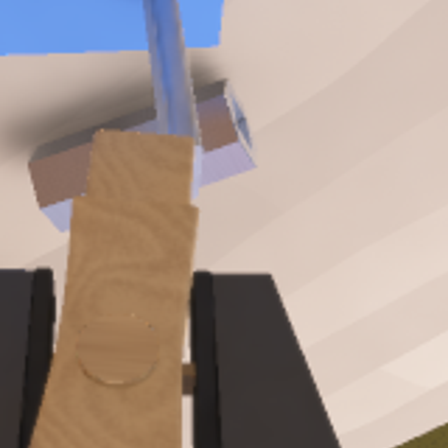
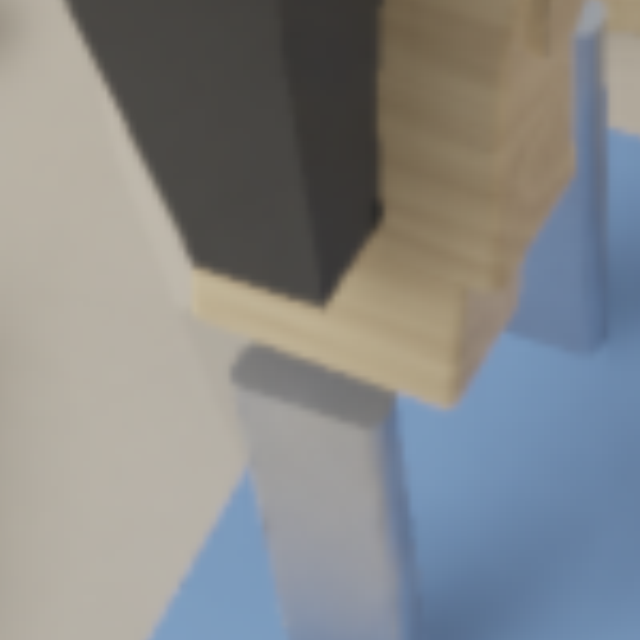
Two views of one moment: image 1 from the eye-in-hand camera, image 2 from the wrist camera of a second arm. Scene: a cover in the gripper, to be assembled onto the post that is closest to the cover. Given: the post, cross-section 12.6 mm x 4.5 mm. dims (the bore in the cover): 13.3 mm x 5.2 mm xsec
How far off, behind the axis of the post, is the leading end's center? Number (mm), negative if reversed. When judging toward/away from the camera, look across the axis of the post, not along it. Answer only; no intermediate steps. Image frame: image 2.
4.5

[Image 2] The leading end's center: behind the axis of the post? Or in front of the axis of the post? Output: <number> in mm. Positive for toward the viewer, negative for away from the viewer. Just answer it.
-4.5
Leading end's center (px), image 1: (143, 184)

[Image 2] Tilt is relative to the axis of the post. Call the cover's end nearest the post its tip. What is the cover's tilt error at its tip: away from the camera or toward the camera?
The tip is off by 7° toward the camera.

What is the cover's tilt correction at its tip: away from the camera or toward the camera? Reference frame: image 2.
The tip needs 7° away from the camera.
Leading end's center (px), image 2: (357, 310)
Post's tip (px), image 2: (312, 384)
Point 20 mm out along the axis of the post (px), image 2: (283, 208)
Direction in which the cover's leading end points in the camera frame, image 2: [-0.08, 0.67, 0.74]

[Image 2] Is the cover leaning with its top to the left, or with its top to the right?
Top to the right
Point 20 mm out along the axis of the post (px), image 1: (202, 298)
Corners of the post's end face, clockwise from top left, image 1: (170, 145), (203, 144), (197, 200), (166, 202)
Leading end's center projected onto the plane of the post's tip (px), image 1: (141, 171)
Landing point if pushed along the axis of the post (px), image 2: (359, 328)
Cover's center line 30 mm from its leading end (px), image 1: (120, 377)
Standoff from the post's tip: 2.2 mm

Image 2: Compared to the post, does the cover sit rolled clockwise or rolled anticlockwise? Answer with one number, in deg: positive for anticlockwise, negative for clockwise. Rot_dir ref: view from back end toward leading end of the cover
0
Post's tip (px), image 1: (184, 174)
